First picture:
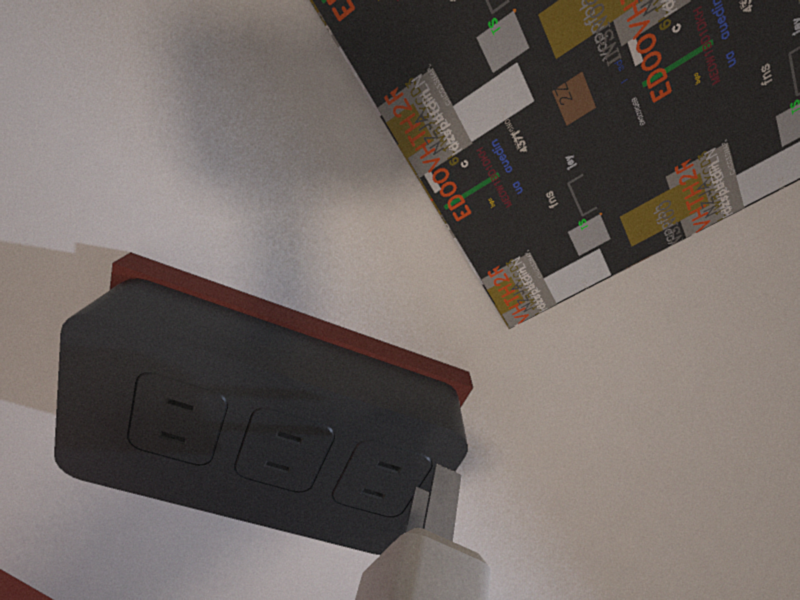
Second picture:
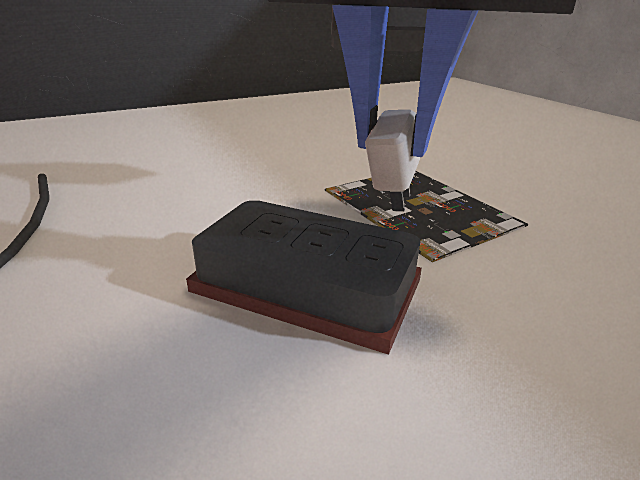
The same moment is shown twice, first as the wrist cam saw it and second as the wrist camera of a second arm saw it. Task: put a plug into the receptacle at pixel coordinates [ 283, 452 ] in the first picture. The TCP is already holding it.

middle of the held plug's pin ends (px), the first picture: (437, 481)
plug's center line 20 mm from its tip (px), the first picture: (420, 572)
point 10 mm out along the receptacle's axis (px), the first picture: (273, 482)
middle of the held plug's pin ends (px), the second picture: (401, 203)
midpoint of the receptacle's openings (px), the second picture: (320, 238)
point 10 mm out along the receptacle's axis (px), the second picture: (320, 222)
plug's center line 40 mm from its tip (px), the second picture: (392, 136)
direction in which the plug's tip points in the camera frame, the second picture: [0.22, 0.75, 0.63]
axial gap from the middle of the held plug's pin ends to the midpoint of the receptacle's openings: 17.3 mm
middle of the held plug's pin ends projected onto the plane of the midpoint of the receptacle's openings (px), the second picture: (398, 232)
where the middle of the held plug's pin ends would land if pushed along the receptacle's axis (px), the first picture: (431, 428)

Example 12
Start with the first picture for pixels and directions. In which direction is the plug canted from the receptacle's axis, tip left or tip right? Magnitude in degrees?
right, 12°

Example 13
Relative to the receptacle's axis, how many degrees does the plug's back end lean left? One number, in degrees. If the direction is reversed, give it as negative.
12

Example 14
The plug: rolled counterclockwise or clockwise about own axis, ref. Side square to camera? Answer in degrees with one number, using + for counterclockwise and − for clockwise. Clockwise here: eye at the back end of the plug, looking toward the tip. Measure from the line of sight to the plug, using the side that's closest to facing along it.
-18

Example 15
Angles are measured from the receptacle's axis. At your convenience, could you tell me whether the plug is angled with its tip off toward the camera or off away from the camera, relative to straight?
Toward

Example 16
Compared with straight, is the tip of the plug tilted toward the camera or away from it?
The tip is tilted 12° toward the camera.

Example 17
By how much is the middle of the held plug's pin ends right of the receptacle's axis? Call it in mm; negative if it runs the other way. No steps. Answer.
41.0

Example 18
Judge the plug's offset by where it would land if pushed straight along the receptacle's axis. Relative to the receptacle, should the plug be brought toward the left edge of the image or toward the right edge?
It should be brought toward the left edge.

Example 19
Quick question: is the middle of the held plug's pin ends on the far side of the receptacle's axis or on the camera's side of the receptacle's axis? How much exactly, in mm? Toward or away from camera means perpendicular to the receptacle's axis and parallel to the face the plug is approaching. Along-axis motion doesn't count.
camera's side, 15.2 mm

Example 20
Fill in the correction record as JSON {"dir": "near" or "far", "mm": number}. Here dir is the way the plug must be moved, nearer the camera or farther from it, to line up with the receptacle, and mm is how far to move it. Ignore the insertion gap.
{"dir": "far", "mm": 15.2}
